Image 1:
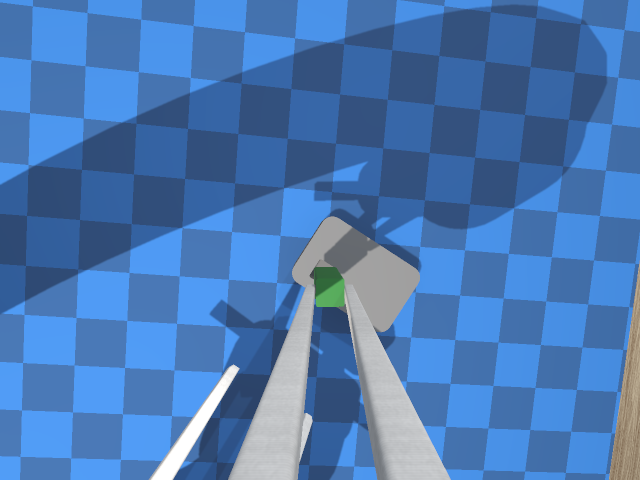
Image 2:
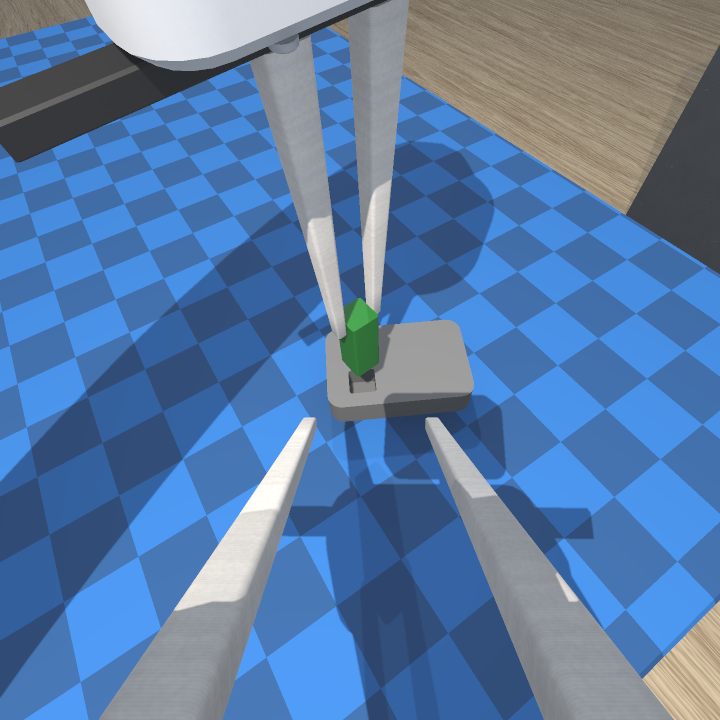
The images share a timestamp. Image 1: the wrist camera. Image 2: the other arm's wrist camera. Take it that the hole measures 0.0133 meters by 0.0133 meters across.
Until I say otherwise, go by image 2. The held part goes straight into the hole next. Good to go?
No. Turn the held part 33 degrees clockwise, as seen from its rear end. Then push it straight in.
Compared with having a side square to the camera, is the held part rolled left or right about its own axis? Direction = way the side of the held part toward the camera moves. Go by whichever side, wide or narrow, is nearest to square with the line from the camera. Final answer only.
right
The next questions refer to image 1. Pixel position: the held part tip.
(325, 278)
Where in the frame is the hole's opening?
(323, 273)
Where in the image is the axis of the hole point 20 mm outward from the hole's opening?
(325, 279)
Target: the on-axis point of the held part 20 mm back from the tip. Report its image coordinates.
(328, 286)
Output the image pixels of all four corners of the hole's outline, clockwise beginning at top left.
(320, 258), (338, 269), (326, 287), (308, 276)
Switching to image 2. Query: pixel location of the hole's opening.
(362, 380)
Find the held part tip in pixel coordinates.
(360, 360)
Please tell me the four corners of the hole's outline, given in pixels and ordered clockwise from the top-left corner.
(348, 370), (374, 368), (376, 391), (349, 393)
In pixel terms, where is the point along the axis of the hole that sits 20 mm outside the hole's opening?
(360, 359)
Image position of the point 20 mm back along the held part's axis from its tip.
(358, 335)
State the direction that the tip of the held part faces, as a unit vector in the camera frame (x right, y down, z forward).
[0.04, 0.56, 0.83]
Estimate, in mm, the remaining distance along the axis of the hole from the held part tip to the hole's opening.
18.4 mm
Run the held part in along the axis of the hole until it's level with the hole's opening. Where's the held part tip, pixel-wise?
(362, 380)
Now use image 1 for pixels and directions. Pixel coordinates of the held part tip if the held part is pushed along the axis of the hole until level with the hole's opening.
(323, 273)
